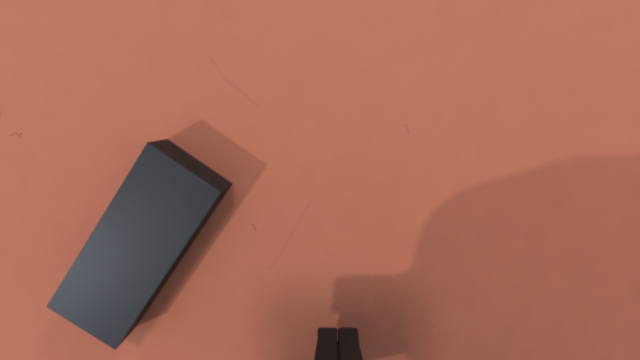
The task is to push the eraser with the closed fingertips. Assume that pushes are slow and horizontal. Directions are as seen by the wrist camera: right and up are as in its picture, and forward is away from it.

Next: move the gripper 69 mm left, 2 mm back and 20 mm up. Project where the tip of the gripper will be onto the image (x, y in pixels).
(103, 284)

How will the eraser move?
It slides, and turns clockwise by about 40° (seen from above).
